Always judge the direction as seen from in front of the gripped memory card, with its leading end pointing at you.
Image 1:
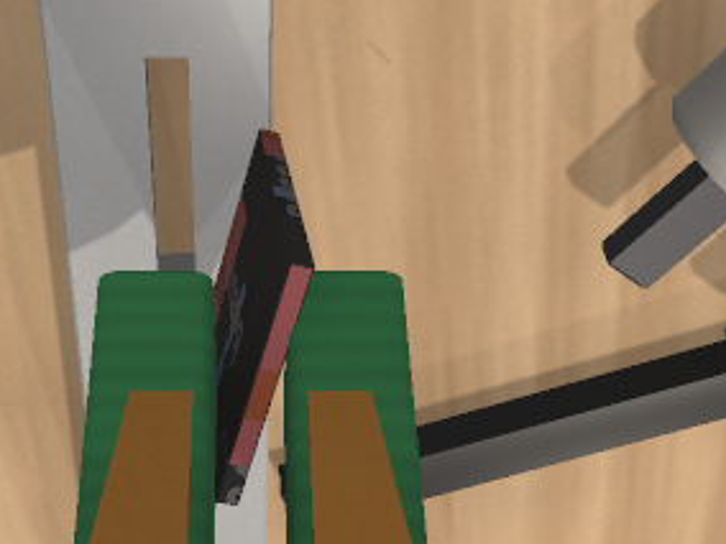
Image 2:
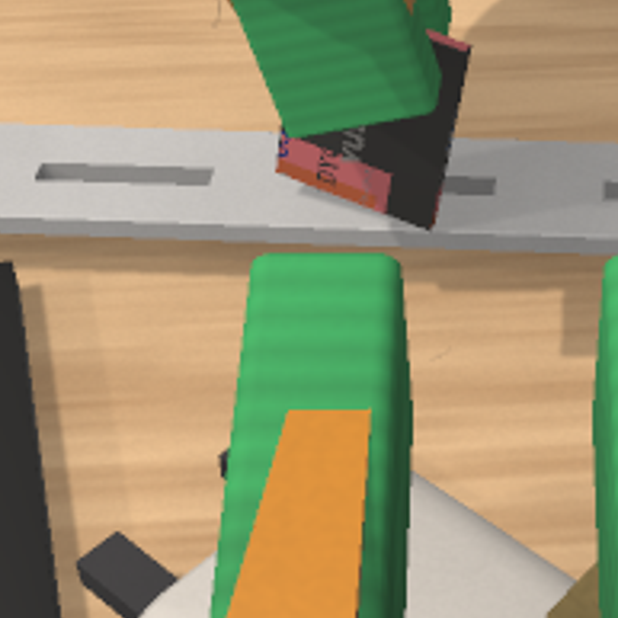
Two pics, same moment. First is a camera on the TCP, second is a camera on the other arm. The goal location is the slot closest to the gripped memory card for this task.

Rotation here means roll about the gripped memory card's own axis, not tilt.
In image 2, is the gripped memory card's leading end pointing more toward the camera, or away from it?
away
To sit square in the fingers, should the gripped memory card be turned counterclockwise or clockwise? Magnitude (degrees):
15° clockwise
